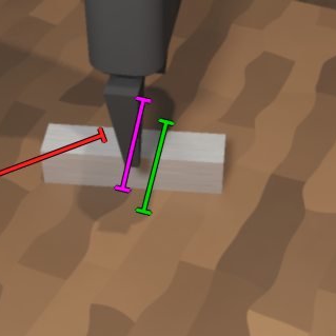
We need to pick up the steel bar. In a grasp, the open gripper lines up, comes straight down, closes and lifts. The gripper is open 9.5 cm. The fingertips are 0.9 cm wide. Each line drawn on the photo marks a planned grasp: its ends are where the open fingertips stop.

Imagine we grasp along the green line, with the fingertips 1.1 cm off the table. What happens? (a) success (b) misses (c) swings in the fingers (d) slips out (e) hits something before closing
a
